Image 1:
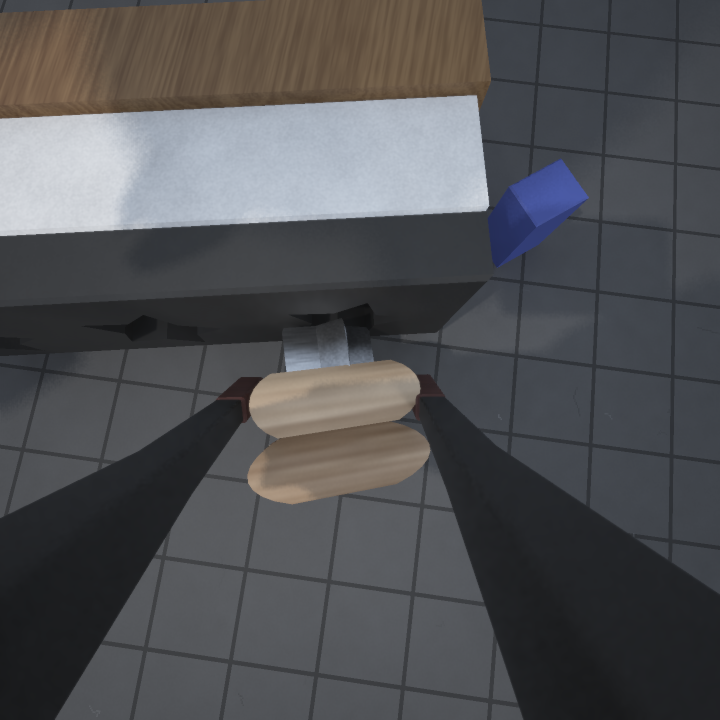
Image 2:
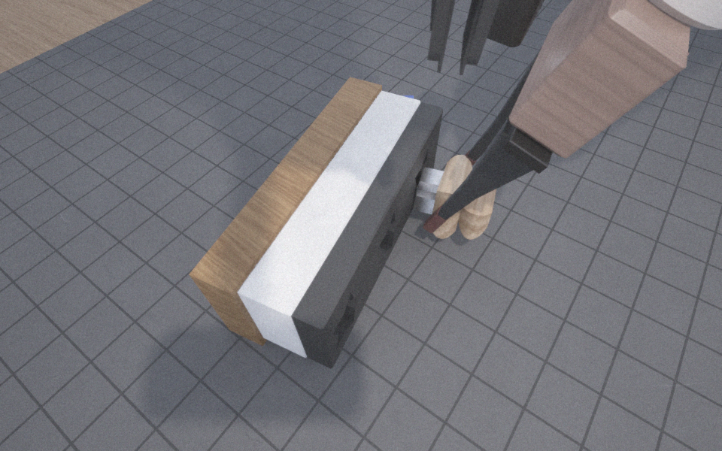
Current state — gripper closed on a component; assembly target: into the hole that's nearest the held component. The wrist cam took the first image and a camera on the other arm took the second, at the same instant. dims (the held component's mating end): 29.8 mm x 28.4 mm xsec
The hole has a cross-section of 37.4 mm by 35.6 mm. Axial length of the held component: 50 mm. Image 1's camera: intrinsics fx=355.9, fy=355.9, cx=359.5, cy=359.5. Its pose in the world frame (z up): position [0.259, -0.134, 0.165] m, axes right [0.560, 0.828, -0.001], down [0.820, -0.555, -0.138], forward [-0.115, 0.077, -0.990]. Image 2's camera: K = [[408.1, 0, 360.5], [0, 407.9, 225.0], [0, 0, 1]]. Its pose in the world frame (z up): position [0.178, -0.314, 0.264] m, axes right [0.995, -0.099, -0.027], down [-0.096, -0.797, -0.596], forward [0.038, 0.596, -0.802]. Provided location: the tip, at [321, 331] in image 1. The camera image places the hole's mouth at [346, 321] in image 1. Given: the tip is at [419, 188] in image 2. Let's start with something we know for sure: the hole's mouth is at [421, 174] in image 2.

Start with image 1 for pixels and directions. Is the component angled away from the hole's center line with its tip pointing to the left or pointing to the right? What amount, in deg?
Left, 5°
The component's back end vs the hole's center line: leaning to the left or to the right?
Right
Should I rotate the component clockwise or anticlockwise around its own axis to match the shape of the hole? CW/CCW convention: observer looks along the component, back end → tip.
Anticlockwise
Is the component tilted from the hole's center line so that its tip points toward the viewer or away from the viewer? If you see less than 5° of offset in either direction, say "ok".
ok
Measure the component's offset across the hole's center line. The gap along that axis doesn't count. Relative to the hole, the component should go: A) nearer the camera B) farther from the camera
A
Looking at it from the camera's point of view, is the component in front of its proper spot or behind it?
behind
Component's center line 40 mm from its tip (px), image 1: [338, 456]
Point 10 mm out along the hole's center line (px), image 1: [348, 353]
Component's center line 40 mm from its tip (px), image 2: [477, 202]
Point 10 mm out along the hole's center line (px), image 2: [435, 178]
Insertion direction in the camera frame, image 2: [-0.90, -0.33, 0.27]
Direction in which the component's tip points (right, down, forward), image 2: [-0.94, -0.26, 0.23]
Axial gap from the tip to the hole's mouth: 1.4 mm
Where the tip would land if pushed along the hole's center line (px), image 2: [417, 187]
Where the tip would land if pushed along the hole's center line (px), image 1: [321, 327]
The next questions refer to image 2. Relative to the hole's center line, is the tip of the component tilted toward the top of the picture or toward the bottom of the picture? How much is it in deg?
Down, 4°
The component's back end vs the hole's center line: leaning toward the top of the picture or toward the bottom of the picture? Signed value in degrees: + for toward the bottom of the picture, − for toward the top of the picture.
-4
